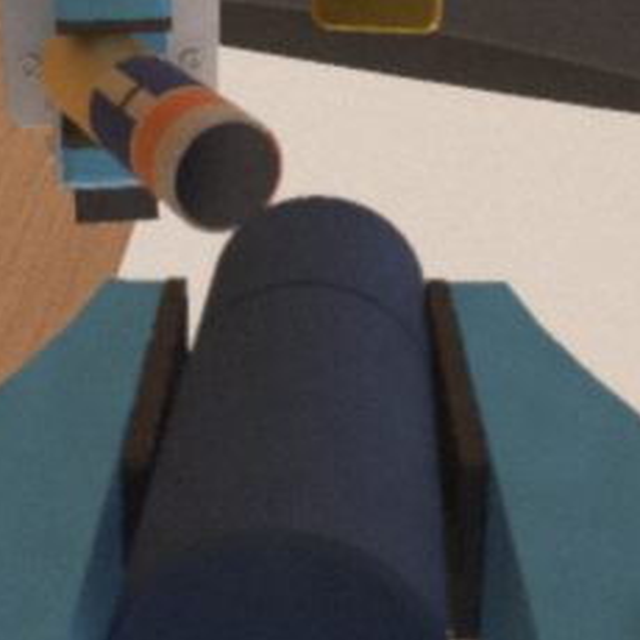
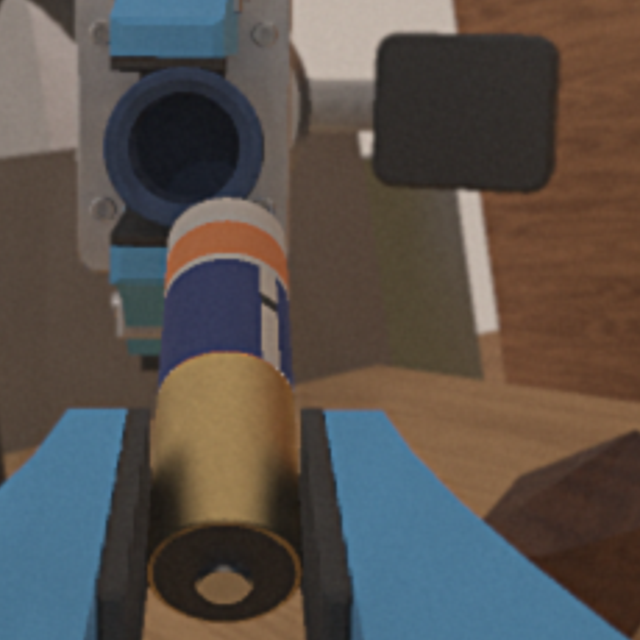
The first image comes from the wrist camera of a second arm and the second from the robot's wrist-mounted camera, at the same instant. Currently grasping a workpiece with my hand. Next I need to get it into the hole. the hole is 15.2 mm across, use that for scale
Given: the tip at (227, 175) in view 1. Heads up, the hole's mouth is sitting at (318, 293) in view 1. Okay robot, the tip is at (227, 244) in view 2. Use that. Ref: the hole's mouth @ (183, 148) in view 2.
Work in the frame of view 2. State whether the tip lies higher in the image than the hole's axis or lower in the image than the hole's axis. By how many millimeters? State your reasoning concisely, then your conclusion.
Tip at (227, 244), hole at (183, 148)
Gap along the axis ≈ 17.1 mm
Pushed straight in, it lands at (227, 231)
Its miss has a component of 83.2 px toward the bottom of the picture
Scale that way ≈ 7.43 px/mm
Offset = 83.2 / 7.43 = 11.2 mm
So: lower, 11.2 mm

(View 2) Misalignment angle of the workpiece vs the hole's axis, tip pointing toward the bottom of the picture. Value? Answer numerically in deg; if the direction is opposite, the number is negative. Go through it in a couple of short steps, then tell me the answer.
Tip at (227, 244)
50 mm back along its center line: (224, 576)
If it were straight, that would be at (226, 306)
The difference has a component of 290.5 px toward the bottom of the picture
At about 11.41 px/mm, that's 290.5 / 11.41 = 25.5 mm
Its back end leans asin(25.5 / 50) = 31° that way, so its tip points toward the top of the picture
So: -31

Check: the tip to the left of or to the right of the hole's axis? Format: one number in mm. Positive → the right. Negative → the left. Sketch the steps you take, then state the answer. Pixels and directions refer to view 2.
Tip at (227, 244), hole at (183, 148)
Gap along the axis ≈ 17.1 mm
Pushed straight in, it lands at (227, 231)
Its miss has a component of 43.3 px to the right
Scale that way ≈ 7.44 px/mm
Offset = 43.3 / 7.44 = 5.8 mm
So: 5.8
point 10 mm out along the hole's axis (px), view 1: (323, 252)
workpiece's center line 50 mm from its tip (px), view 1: (87, 65)
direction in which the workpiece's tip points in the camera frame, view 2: [-0.01, -0.56, 0.83]
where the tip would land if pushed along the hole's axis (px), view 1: (208, 236)
